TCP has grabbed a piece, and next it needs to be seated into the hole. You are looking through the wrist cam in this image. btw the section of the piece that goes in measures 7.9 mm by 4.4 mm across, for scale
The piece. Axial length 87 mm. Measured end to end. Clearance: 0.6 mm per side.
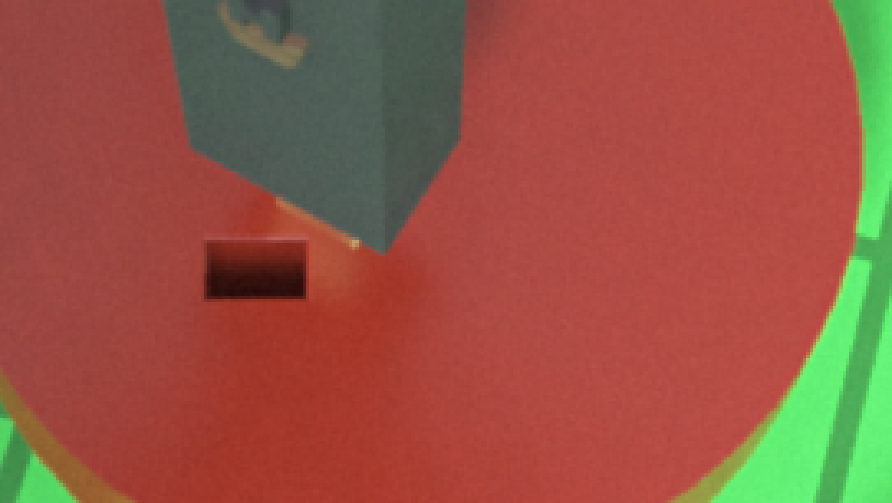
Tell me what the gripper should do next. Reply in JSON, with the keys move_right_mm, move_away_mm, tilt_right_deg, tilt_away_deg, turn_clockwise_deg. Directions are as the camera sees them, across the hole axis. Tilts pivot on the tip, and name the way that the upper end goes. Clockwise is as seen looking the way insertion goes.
{"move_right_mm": -6.3, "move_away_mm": -5.6, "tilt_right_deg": 3, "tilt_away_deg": 0, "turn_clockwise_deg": -32}
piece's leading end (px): (329, 208)
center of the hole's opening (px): (256, 268)
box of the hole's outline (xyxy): [204, 239, 307, 298]
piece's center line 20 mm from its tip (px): (322, 110)
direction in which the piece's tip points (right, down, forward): [0.08, 0.25, 0.97]
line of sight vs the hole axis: 22°
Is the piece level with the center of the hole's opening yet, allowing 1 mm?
yes
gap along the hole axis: 0 mm
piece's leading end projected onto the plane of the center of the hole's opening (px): (329, 210)
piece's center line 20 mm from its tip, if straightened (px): (333, 108)
